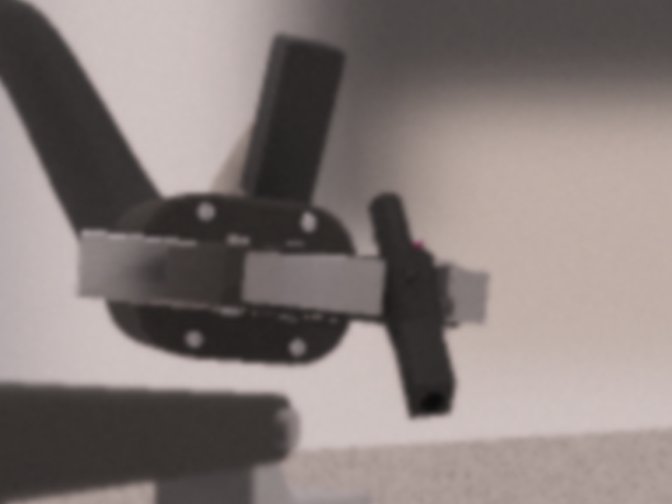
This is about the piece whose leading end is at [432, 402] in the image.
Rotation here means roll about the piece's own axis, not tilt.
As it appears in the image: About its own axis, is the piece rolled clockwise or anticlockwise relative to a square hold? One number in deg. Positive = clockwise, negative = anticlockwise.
-17.5
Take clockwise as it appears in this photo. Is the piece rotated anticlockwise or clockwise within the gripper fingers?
Anticlockwise
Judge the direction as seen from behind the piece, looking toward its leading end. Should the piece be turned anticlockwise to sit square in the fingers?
Yes
